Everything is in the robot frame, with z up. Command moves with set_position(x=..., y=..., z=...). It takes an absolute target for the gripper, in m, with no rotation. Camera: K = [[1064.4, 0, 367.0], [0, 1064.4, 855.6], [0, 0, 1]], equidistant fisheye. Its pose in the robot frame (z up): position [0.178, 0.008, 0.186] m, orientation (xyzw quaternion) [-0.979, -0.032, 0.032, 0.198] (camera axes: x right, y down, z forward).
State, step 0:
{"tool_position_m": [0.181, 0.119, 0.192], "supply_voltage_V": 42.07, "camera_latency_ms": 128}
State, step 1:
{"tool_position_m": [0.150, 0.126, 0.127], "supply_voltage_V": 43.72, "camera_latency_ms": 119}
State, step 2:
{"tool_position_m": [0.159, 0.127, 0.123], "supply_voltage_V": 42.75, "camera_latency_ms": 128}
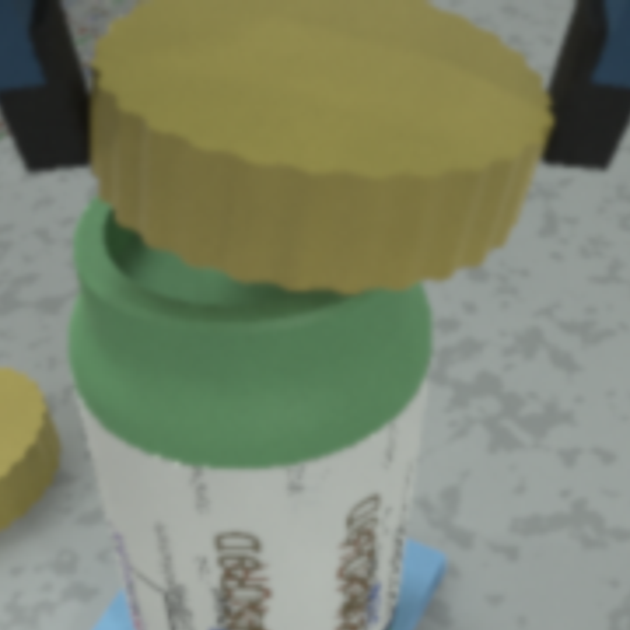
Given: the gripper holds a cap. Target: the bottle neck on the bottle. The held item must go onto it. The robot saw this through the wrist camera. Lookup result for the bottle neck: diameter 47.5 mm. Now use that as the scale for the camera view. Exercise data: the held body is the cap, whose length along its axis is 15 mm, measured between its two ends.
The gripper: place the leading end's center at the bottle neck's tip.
set_position(x=0.148, y=0.135, z=0.110)
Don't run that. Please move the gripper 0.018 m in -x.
set_position(x=0.141, y=0.127, z=0.123)
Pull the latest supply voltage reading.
42.75 V
